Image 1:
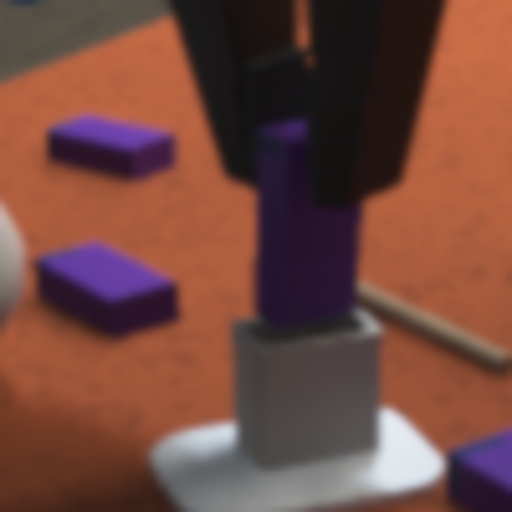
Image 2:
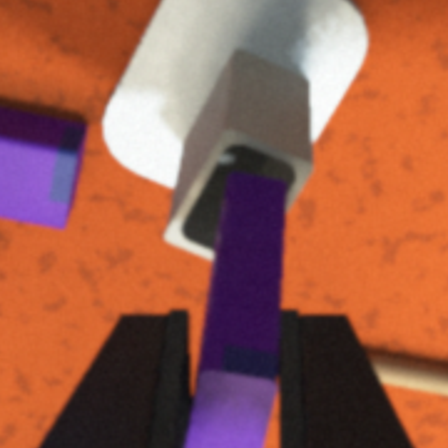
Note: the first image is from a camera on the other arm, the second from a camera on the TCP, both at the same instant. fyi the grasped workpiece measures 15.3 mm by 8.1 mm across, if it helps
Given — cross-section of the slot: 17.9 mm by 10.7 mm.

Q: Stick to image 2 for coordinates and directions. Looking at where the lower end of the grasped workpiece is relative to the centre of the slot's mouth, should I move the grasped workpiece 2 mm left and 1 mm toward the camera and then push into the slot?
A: No. Swing the grasped workpiece's tail end 3° toward the camera, pivoting on its leading end. Roll it 17° clockwise, as seen from its tail end. Then make that move, and guide it straight in.
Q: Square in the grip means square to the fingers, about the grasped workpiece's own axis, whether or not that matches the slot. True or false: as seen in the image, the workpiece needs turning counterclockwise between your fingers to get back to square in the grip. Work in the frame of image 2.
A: True
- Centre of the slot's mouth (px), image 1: [305, 325]
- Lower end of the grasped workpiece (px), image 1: [304, 312]
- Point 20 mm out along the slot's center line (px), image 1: [304, 200]
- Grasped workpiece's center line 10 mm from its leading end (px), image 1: [307, 250]
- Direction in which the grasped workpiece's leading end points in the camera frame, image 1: [-0.03, 0.87, 0.49]
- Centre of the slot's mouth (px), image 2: [237, 203]
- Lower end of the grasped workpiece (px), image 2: [249, 219]
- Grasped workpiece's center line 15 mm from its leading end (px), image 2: [240, 314]
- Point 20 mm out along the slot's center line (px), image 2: [227, 323]
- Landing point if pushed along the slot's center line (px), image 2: [250, 212]
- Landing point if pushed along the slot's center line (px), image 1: [304, 320]
